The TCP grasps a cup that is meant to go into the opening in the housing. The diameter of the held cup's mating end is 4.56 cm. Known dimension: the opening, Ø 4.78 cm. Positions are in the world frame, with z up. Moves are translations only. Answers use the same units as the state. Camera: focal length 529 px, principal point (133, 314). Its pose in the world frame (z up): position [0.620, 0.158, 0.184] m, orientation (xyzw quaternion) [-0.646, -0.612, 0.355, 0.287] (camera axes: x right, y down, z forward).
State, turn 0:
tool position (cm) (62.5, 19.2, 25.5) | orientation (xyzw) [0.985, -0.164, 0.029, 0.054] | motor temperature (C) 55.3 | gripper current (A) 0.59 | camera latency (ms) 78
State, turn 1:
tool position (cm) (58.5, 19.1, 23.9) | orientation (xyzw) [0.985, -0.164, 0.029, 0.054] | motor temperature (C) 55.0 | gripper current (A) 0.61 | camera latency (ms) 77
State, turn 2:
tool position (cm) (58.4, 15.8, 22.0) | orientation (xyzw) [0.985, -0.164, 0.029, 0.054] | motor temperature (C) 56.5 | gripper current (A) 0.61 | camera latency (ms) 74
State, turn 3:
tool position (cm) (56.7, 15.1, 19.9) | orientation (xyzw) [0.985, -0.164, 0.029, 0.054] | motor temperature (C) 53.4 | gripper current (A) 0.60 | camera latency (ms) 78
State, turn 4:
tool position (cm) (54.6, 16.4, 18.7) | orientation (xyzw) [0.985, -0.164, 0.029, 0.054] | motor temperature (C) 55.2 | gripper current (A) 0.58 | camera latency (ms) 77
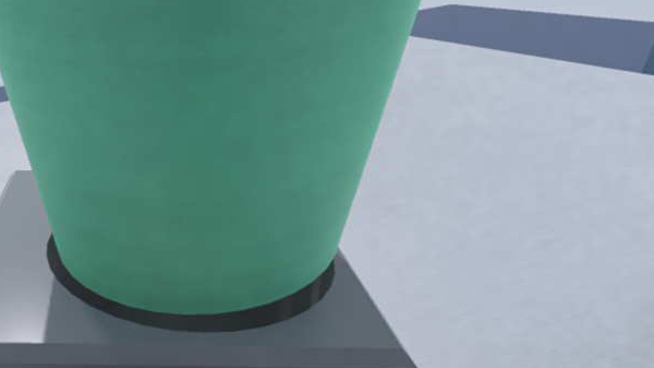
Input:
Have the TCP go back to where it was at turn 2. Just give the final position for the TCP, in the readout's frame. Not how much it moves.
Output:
(58.4, 15.8, 22.0)
